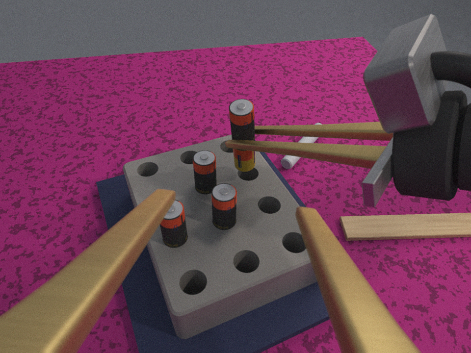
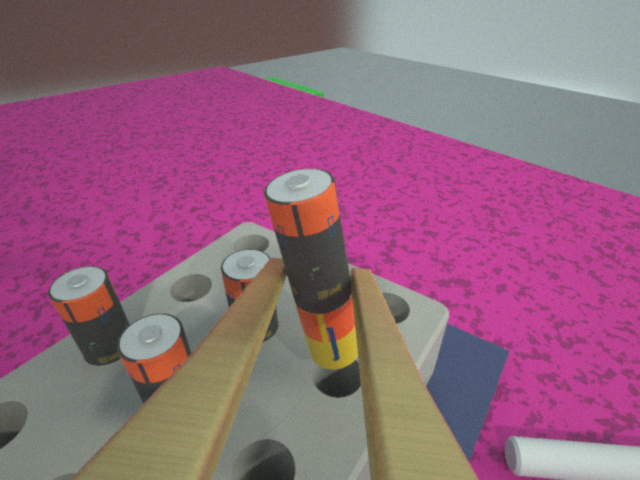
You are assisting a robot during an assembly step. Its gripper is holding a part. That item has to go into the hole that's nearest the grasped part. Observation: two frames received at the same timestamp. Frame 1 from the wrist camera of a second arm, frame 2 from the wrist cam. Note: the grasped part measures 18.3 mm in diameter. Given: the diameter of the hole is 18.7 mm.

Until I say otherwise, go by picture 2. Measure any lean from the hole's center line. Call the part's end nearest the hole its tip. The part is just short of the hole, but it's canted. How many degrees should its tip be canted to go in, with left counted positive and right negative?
+9.2°
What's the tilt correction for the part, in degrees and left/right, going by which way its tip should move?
9.2° left
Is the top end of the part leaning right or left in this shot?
Left.
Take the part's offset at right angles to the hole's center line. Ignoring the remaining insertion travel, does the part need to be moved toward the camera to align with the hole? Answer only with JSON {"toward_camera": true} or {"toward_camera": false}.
{"toward_camera": true}
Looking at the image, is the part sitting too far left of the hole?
Yes
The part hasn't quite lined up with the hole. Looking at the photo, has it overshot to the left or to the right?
It has overshot to the left.
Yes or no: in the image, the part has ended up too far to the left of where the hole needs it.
Yes
